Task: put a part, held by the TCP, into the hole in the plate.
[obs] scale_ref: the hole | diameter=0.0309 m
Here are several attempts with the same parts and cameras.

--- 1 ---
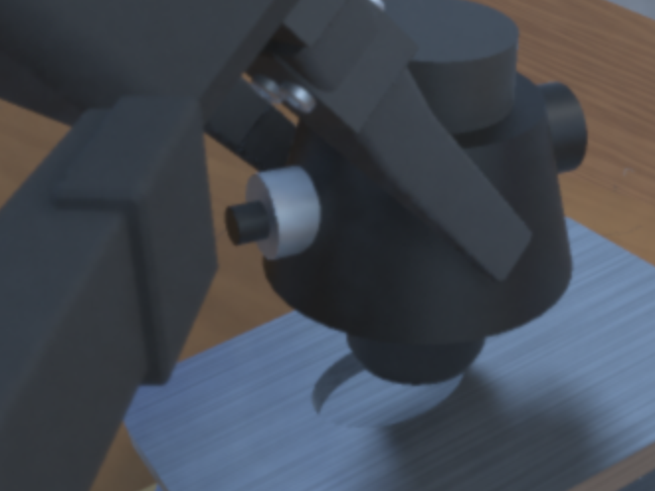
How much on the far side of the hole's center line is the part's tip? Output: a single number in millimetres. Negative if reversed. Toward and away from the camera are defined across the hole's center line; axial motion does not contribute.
-2
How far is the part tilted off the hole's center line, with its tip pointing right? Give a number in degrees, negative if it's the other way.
-13.9
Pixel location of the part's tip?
x=415, y=349

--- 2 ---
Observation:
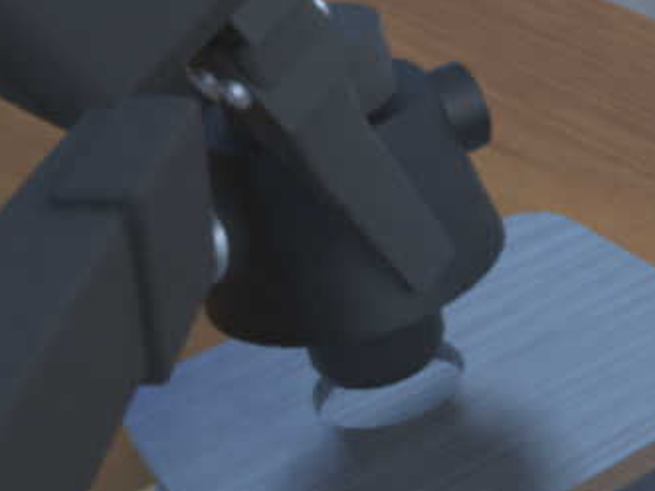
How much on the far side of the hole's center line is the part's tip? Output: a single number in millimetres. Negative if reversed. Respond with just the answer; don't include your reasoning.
0
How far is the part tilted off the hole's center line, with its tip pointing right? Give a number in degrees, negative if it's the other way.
0.0
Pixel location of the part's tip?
x=381, y=354

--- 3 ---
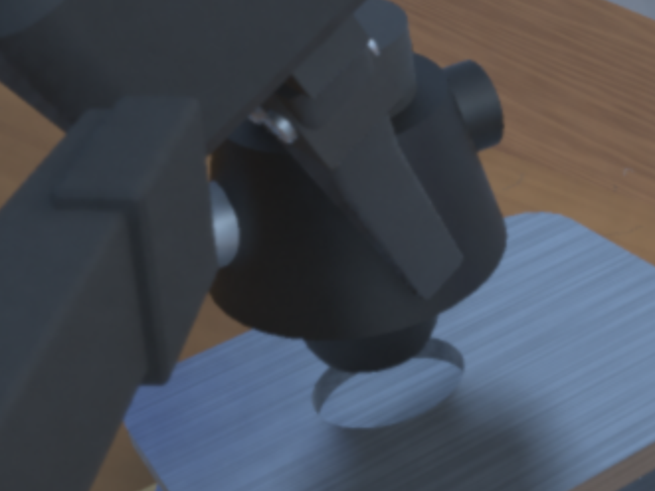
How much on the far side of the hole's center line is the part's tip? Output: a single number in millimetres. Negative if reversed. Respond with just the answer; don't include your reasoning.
7
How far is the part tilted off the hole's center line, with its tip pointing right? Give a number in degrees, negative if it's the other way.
-4.5
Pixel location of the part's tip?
x=372, y=335
